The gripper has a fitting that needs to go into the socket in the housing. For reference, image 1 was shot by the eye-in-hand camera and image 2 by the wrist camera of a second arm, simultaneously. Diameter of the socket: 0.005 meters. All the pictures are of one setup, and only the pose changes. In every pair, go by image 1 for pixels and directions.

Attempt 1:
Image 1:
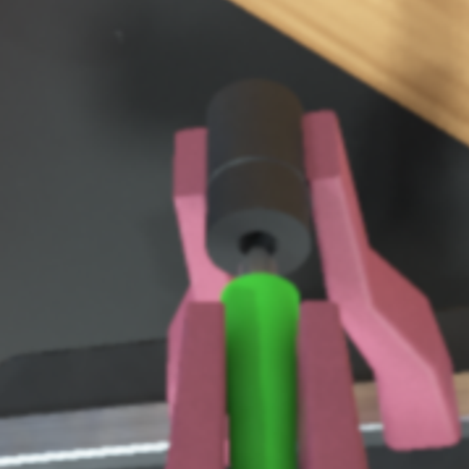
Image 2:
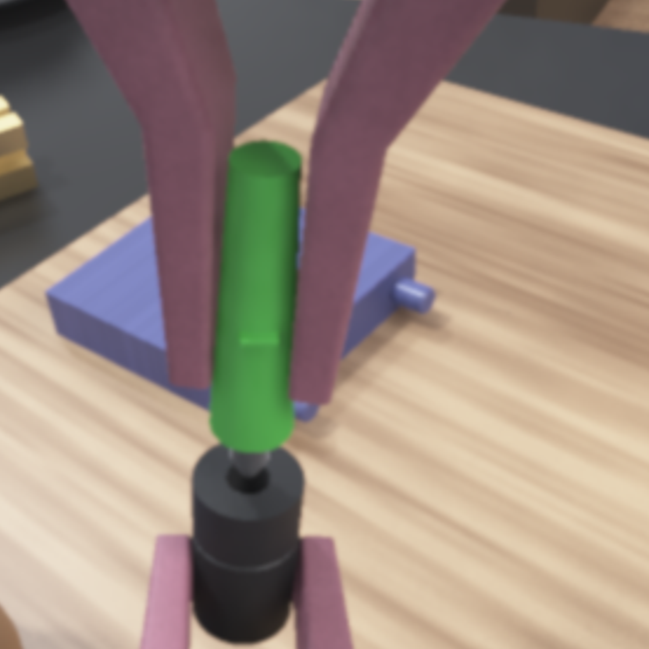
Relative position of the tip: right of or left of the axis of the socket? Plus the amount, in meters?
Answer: 0.0000 m

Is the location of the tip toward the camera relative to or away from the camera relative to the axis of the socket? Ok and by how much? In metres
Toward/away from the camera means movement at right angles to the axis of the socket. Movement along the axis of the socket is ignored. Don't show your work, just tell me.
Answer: 0.0000 m

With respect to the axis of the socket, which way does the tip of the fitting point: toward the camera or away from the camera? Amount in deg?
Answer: 0°
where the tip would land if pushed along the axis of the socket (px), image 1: (257, 245)

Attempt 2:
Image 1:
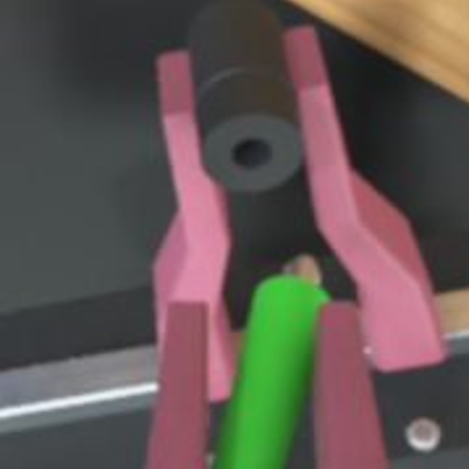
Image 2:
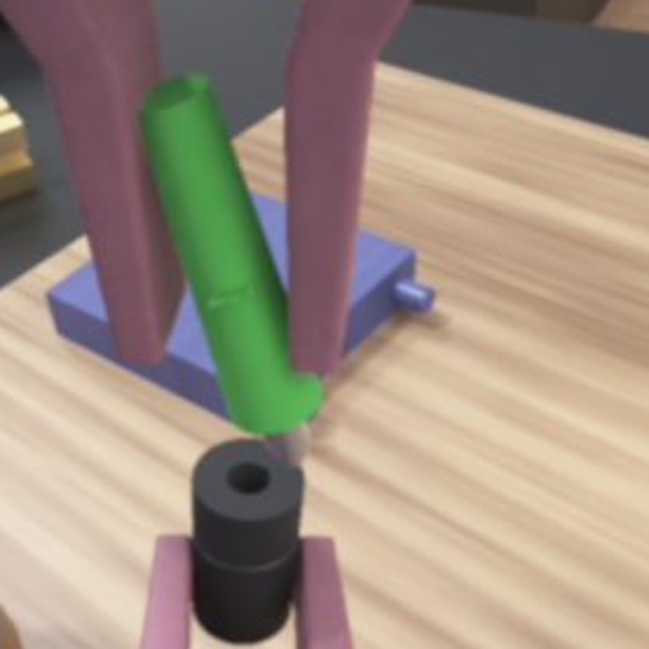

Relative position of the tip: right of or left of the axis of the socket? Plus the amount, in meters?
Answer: right, 0.0043 m

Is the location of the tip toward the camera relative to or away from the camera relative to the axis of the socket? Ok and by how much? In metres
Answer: away, 0.0082 m

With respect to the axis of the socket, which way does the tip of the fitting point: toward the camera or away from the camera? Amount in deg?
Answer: away, 6°
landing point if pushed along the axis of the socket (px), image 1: (294, 195)
